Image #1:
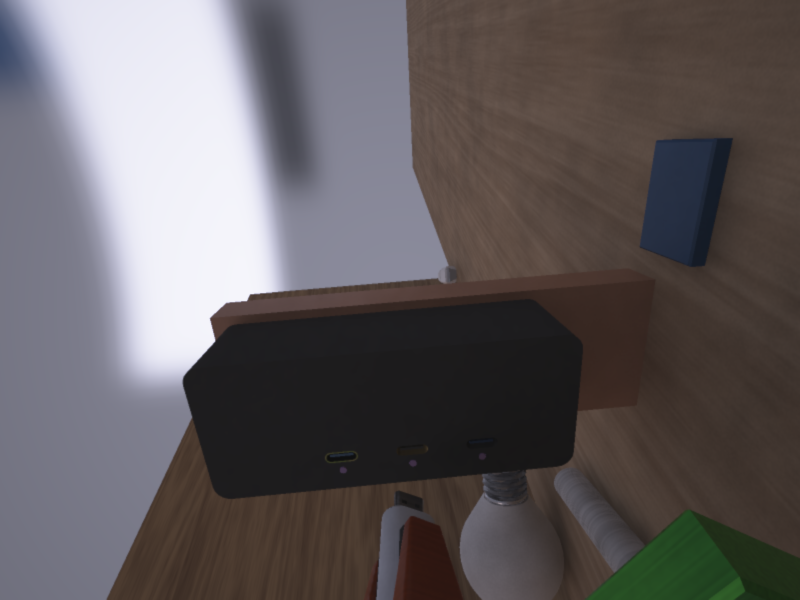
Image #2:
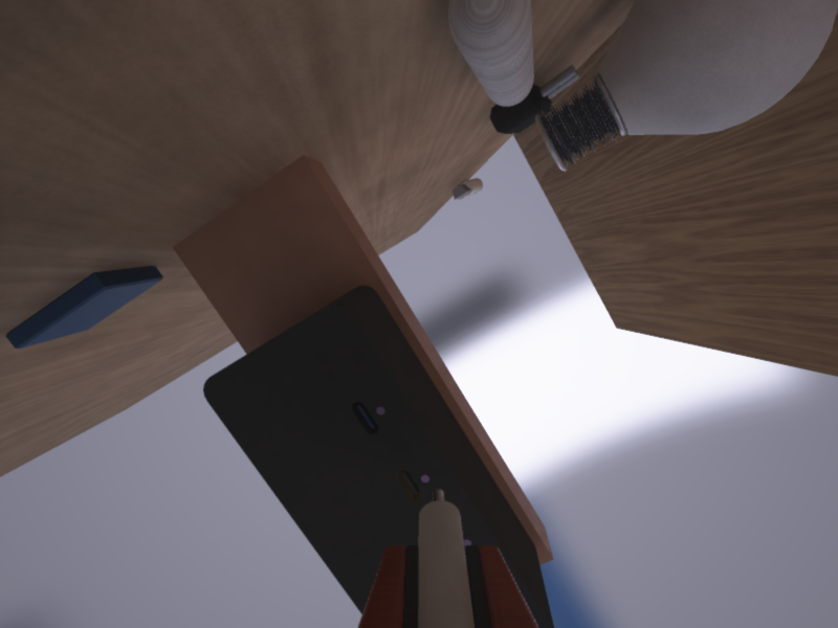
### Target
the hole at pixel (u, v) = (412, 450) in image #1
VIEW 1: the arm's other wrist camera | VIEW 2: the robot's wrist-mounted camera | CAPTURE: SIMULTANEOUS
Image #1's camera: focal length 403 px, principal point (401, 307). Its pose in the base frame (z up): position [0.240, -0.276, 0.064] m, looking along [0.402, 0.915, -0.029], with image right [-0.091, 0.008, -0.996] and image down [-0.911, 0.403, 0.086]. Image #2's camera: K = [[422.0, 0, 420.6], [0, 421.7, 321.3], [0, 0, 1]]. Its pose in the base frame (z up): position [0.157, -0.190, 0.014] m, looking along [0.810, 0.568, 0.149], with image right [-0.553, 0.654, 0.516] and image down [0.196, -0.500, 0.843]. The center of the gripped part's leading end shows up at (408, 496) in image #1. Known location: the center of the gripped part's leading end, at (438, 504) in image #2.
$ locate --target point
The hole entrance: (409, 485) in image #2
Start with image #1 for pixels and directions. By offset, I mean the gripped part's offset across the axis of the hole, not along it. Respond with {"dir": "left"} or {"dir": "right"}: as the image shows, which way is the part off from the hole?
{"dir": "left"}
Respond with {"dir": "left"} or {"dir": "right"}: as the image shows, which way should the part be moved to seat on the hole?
{"dir": "right"}
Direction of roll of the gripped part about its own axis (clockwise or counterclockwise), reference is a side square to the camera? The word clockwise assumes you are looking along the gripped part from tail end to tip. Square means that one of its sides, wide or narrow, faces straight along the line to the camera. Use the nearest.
clockwise
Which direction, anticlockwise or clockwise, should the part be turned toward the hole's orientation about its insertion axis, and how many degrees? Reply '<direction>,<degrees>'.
anticlockwise,28
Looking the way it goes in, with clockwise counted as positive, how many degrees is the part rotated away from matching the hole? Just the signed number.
+28
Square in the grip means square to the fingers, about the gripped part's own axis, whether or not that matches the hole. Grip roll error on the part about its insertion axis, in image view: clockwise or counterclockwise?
counterclockwise
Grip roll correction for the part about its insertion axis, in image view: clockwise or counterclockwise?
clockwise
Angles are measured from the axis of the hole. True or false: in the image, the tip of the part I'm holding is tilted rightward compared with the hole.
True
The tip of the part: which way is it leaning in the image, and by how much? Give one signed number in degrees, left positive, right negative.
-4°
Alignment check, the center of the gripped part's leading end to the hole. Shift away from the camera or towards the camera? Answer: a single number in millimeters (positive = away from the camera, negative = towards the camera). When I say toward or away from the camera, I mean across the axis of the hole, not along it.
-7.5
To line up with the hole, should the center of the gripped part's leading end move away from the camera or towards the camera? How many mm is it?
7.5 mm towards
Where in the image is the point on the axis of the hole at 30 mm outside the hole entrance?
(423, 543)
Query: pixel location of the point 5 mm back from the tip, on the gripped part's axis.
(408, 512)
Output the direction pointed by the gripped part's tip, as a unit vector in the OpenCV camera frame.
[0.01, -0.40, 0.92]
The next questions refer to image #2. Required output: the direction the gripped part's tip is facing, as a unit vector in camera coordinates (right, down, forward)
[0.00, -0.26, 0.97]
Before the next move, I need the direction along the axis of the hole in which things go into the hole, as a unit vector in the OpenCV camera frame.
[0.09, -0.23, 0.97]
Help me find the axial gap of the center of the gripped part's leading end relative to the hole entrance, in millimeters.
9.3
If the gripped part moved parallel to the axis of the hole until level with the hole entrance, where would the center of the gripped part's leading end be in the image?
(440, 479)
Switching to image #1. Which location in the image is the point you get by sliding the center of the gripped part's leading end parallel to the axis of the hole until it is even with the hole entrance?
(406, 471)
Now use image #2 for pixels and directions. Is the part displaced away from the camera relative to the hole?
No
